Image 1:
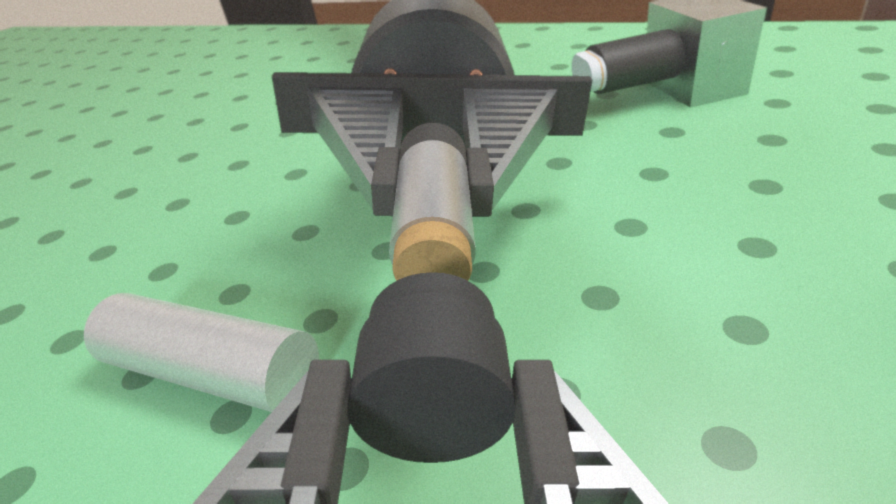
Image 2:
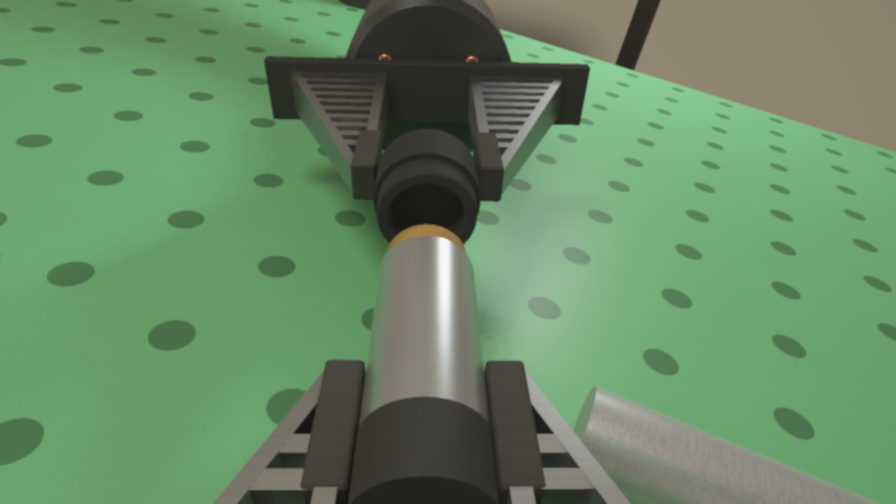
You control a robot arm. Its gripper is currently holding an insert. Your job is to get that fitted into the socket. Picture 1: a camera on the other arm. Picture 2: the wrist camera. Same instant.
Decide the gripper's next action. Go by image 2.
It's lined up and straight, so push it straight in.
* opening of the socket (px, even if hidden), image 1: x=432, y=320
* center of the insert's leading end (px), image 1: x=432, y=271
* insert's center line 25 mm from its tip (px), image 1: x=432, y=215
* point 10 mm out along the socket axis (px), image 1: x=432, y=290
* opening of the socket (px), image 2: x=427, y=218
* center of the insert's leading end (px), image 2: x=426, y=256
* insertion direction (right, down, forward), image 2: [-0.02, -0.59, 0.80]
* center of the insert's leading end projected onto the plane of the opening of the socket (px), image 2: x=427, y=218
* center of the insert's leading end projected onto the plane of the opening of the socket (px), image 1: x=432, y=320
